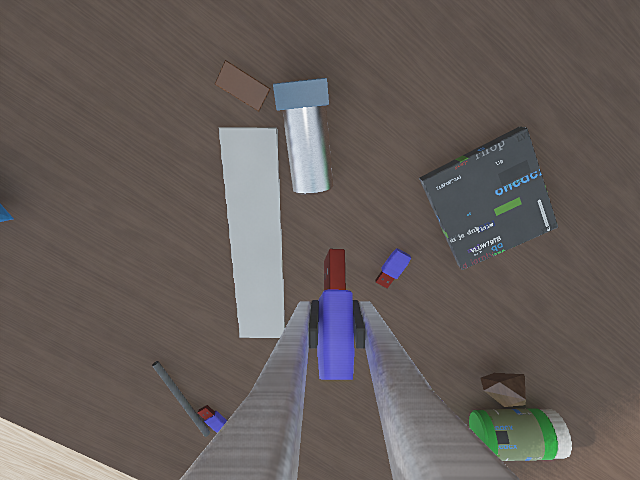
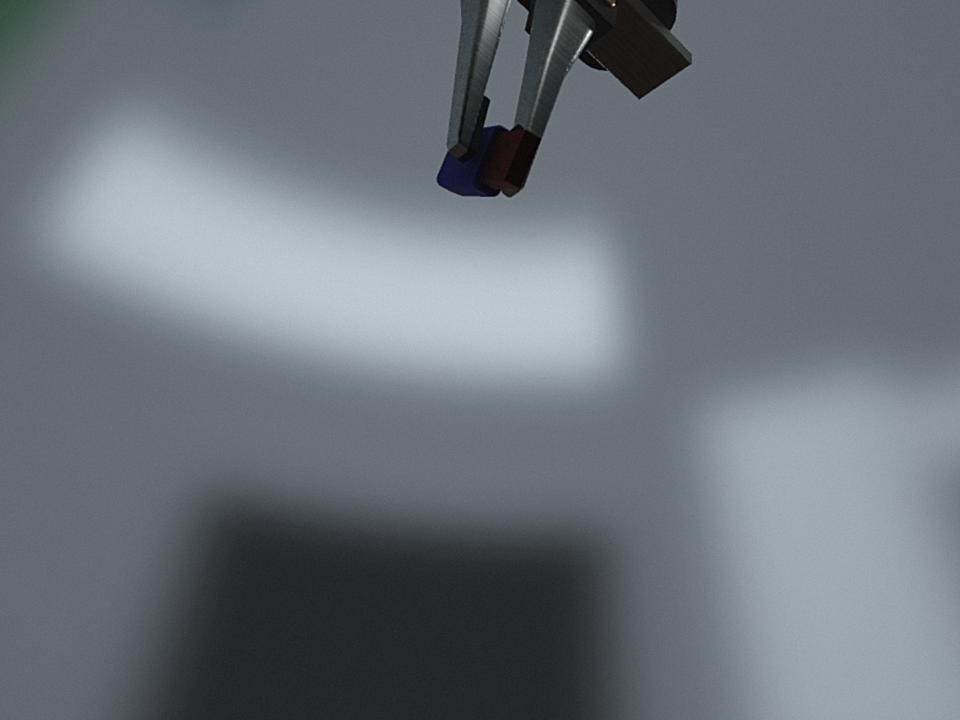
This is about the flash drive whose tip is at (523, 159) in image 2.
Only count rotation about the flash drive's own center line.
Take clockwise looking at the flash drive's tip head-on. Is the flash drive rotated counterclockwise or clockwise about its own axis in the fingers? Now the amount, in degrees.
Counterclockwise, 8 deg
